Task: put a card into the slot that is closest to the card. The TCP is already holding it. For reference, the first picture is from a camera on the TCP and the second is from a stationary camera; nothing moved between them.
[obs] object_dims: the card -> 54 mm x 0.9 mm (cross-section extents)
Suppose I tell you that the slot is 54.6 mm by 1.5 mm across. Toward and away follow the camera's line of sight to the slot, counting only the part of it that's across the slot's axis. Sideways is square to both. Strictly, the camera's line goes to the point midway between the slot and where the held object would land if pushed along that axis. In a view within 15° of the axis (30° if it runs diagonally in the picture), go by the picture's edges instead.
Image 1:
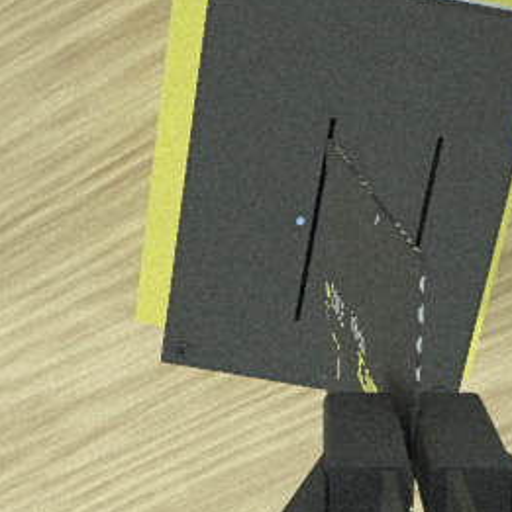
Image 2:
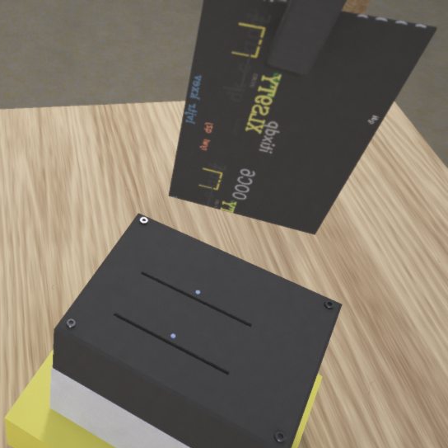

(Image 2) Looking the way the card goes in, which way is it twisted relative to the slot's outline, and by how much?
Counterclockwise, 10°
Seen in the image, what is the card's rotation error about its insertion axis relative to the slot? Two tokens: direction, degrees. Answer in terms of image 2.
anticlockwise 10
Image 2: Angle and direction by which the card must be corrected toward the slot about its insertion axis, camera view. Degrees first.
10° clockwise
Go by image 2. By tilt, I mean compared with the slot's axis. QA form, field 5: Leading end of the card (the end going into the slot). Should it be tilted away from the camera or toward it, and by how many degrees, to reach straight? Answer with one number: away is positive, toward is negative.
-8°
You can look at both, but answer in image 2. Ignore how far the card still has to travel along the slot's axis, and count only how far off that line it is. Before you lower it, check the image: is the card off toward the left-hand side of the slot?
No
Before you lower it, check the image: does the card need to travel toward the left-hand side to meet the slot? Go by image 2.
Yes
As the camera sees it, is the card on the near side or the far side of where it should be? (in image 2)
the near side
